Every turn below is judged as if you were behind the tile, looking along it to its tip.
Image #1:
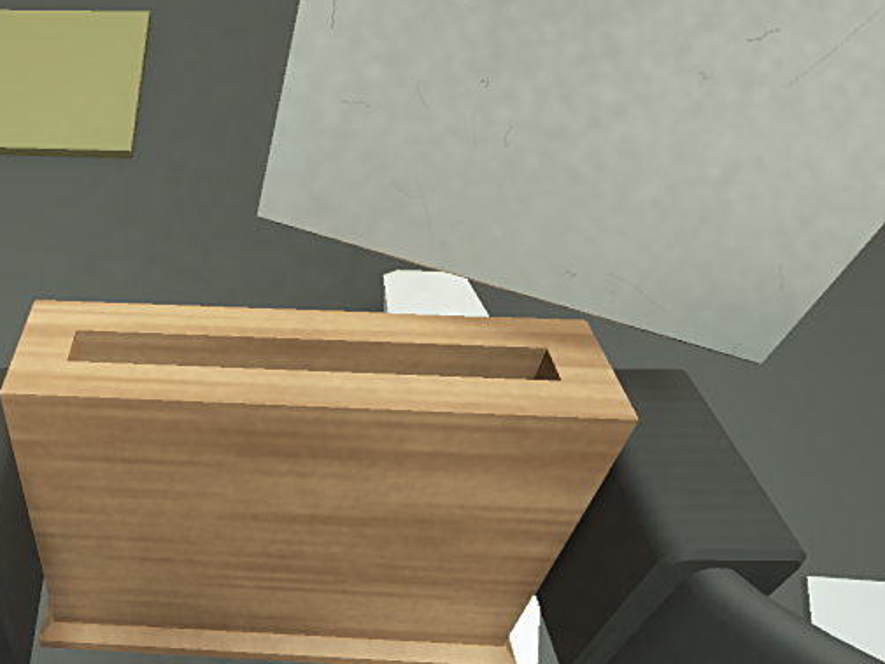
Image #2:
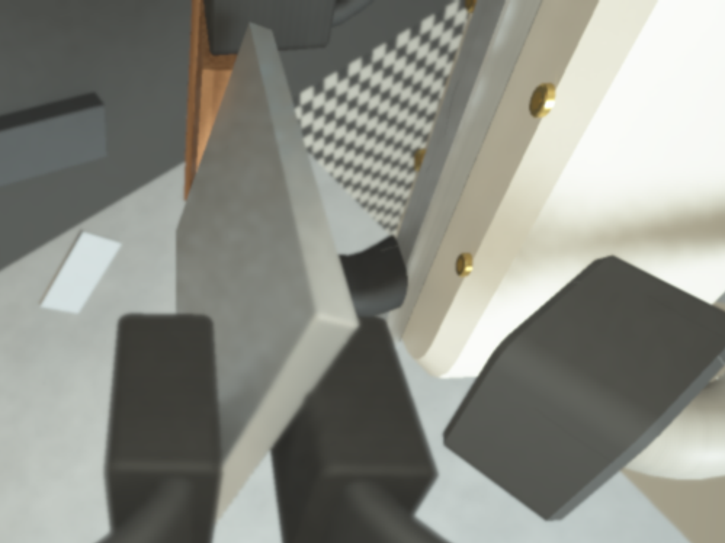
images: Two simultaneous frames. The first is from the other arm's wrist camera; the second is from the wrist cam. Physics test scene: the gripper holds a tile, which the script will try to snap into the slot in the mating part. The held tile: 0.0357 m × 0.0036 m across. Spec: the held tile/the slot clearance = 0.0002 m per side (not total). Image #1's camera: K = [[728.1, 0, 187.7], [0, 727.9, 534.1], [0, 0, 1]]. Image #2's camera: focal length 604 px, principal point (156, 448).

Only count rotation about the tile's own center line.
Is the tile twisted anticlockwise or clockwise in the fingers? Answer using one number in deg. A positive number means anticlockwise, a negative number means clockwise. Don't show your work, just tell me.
-16
